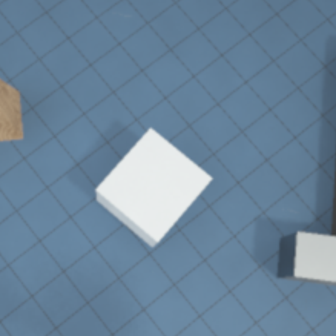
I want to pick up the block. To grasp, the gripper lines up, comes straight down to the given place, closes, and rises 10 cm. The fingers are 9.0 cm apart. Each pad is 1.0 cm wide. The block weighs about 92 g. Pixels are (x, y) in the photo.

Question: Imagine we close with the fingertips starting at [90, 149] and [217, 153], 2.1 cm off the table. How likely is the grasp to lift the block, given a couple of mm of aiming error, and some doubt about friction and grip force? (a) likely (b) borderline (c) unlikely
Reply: c
